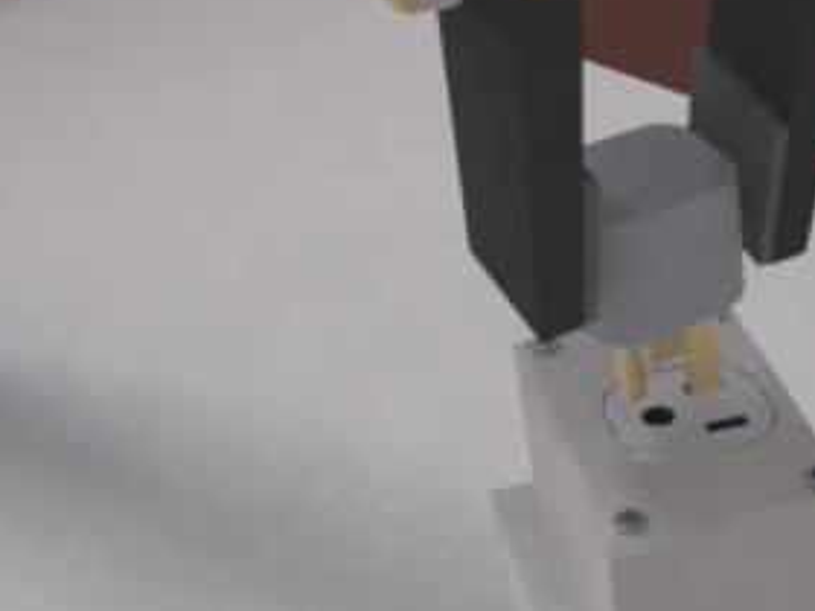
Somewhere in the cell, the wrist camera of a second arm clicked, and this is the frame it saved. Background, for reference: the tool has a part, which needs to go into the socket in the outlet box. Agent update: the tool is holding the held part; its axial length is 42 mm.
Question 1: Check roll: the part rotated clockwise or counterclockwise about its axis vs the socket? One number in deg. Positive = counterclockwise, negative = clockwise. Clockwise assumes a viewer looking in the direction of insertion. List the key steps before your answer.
Across its leading end, its midline runs from (622, 401) to (701, 368)
Matched to the socket, that would run from (618, 395) to (706, 373)
So it's rolled about 14° counterclockwise
Answer: +14

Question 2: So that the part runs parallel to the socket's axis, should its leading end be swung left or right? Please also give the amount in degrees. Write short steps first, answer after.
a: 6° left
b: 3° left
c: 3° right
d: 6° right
Leading end at (662, 384)
30 mm back along its center line: (643, 231)
If it were straight, that would be at (653, 229)
The difference has a component of 9.8 px left
At about 6.29 px/mm, that's 9.8 / 6.29 = 1.6 mm
Its tail end leans asin(1.6 / 30) = 3° that way, so its leading end points right
Answer: b

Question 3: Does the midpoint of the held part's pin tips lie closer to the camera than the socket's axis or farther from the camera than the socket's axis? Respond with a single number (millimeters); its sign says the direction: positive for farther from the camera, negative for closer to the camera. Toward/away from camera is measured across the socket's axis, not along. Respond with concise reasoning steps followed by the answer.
Leading end at (662, 384), socket at (688, 409)
Gap along the axis ≈ 8.8 mm
Pushed straight in, it lands at (665, 425)
Its miss has a component of 14.5 px closer to the camera
Scale that way ≈ 3.27 px/mm
Offset = 14.5 / 3.27 = 4.4 mm
Answer: -4.4
